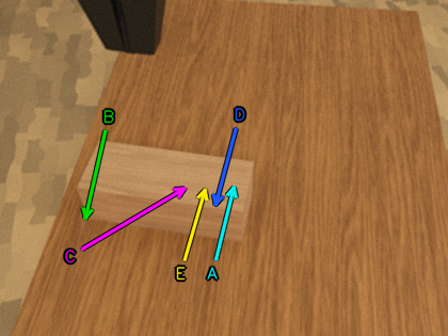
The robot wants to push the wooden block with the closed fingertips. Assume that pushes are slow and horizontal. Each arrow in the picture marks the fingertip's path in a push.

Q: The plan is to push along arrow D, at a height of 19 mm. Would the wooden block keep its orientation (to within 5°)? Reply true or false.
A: false

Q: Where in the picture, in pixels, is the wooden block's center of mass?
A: [169, 190]

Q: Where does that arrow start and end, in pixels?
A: From [235, 129] to [215, 204]
